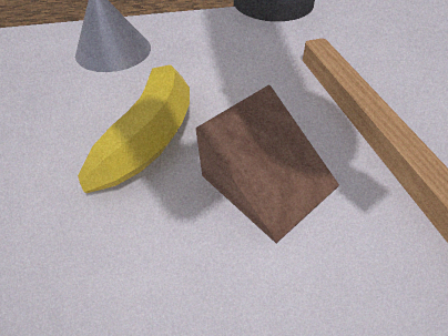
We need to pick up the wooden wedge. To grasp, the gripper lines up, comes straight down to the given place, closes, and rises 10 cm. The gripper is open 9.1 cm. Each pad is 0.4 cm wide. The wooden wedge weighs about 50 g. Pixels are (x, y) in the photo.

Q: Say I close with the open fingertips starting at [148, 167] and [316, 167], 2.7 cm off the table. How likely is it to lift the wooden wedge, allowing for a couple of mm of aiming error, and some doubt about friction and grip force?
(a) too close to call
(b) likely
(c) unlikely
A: c
